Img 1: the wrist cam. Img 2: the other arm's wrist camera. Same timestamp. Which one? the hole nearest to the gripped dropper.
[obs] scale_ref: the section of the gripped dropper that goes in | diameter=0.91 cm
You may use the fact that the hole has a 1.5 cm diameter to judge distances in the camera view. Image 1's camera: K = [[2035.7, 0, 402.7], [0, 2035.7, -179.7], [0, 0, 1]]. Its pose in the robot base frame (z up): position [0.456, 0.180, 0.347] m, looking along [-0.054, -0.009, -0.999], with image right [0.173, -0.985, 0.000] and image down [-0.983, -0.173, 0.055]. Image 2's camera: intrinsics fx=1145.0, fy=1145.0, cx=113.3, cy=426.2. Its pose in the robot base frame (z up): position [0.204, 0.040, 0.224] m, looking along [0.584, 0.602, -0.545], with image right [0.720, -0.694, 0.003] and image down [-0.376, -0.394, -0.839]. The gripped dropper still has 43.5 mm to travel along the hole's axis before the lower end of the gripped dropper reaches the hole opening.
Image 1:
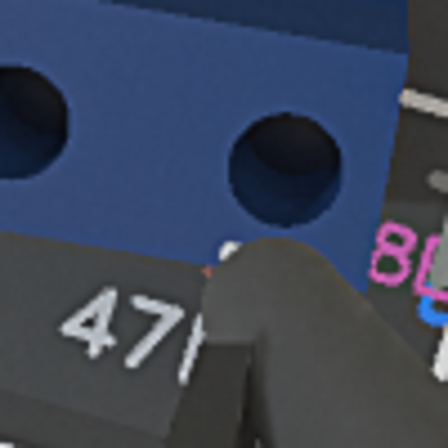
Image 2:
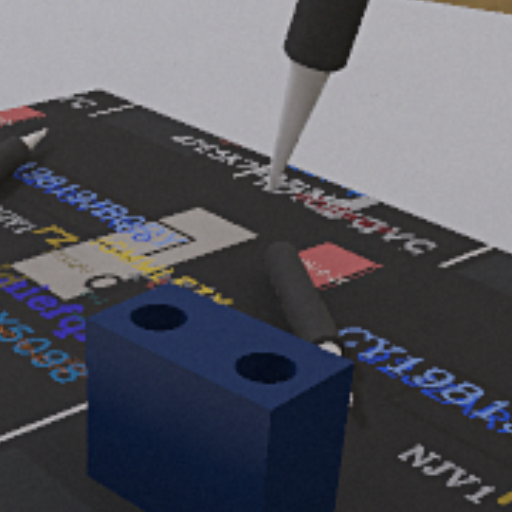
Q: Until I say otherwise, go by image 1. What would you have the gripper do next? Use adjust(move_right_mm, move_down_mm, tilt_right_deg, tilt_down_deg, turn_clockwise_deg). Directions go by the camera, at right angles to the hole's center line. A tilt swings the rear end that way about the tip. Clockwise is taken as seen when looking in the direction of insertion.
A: adjust(3.4, 1.1, -12, 5, 0)
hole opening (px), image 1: (285, 170)
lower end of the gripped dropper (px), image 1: (230, 251)
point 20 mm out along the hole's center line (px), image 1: (276, 208)
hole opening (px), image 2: (266, 367)
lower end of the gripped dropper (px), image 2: (269, 189)
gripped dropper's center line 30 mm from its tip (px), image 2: (313, 57)
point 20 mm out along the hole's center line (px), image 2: (272, 291)
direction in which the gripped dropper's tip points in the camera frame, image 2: [-0.22, 0.78, 0.58]
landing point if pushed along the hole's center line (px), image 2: (256, 361)
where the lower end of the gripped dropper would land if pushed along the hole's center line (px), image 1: (259, 161)
